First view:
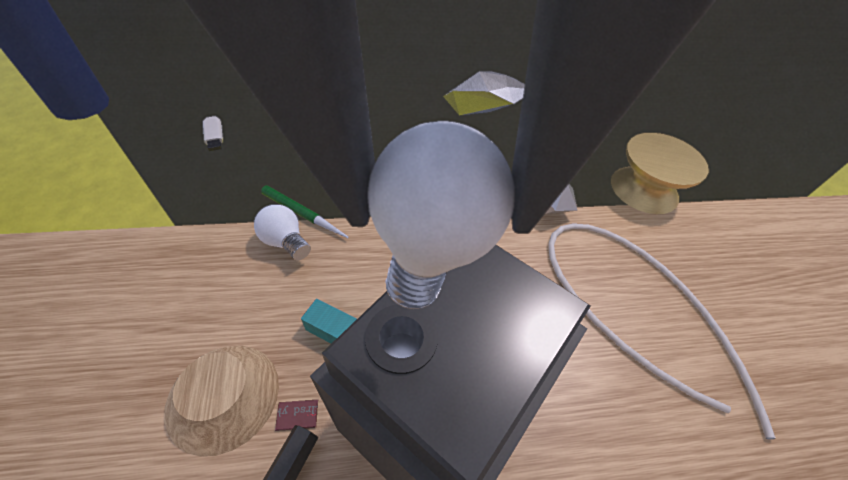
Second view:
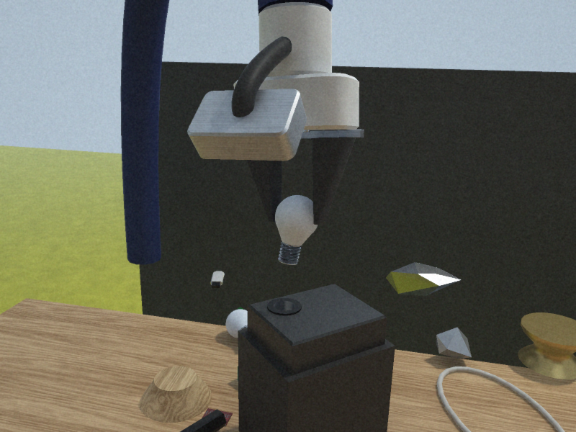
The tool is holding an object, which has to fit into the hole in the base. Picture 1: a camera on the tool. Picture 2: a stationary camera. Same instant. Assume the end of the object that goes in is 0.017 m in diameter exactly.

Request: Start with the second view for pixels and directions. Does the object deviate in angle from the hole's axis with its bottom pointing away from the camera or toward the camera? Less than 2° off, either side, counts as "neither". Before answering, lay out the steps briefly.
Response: If it were straight, the object would be seen about 68° from end-on
It's seen about 71° from end-on
Its rear end leans 71 - 68 = 3° away from the camera, so its bottom points toward the camera
Answer: toward

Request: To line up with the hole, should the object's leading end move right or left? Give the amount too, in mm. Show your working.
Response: Bottom at (287, 261), hole at (284, 305)
Gap along the axis ≈ 40.8 mm
Pushed straight in, it lands at (286, 307)
Its miss has a component of 2.3 px right
Scale that way ≈ 1.2 px/mm
Offset = 2.3 / 1.2 = 1.9 mm
Answer: left, 1.9 mm

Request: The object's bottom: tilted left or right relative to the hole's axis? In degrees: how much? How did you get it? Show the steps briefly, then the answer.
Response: Bottom at (287, 261)
50 mm back along its center line: (300, 202)
If it were straight, that would be at (289, 202)
The difference has a component of 11.0 px right
At about 1.28 px/mm, that's 11.0 / 1.28 = 8.6 mm
Its rear end leans asin(8.6 / 50) = 10° that way, so its bottom points left
Answer: left, 10°

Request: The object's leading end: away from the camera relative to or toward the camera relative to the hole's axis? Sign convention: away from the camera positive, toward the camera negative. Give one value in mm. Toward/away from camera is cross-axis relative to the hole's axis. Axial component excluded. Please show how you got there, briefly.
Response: The second view: bottom at (287, 261), hole at (284, 305)
The first view: bottom at (411, 287), hole at (401, 336)
Let g be the gap along the axis, d the offset away from the second view's camera, and s the offset to the right in the second view
s ≈ 1.9 mm
In the second view it looks 35.2 mm out along the axis: 0.89 g + 0.45 d = 35.2
In the first view it looks 14.8 mm out along the axis: 0.4 g + 0.87 d + 0.3 s = 14.8
Solving: g = 40.8 mm, d = -2.4 mm
Answer: -2.4
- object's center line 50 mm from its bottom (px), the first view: (453, 155)
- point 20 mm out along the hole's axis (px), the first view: (402, 313)
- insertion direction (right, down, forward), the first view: [-0.06, 0.61, 0.79]
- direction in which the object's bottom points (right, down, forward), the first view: [-0.21, 0.67, 0.71]
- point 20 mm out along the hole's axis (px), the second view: (284, 283)
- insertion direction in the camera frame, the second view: [-0.02, 0.96, 0.29]
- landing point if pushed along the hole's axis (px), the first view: (408, 340)

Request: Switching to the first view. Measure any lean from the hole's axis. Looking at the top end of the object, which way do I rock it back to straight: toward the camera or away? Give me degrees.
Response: Toward the camera, 6°

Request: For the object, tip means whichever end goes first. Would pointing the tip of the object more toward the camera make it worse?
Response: Yes
